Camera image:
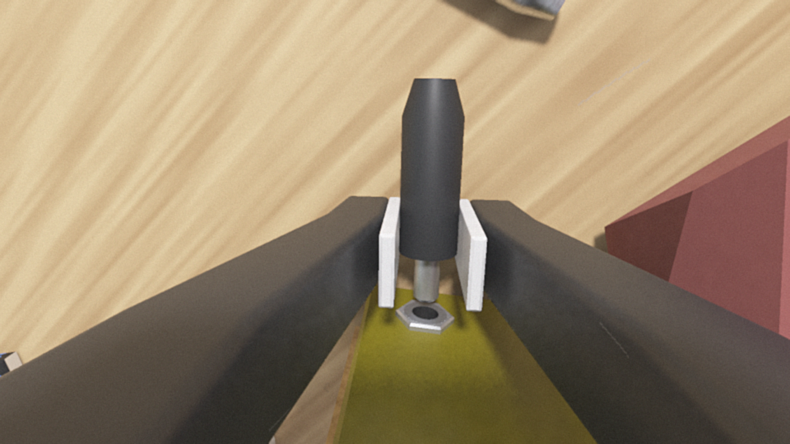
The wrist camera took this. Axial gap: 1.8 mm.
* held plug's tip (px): (425, 298)
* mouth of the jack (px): (425, 312)
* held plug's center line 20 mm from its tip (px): (429, 209)
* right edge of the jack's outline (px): (438, 315)
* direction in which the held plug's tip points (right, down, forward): [-0.02, 0.96, 0.26]
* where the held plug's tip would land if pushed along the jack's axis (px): (424, 306)

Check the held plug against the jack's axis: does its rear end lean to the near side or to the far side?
far side

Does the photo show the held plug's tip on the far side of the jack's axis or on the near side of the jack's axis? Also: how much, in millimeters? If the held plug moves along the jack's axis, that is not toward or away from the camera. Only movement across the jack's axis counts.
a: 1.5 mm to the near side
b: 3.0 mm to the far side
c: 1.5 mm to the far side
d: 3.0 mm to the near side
b

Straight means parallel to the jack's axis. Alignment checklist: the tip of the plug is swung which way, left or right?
right

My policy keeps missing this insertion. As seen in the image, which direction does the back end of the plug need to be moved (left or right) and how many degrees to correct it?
Right, 6.0 degrees
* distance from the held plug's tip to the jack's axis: 3.0 mm
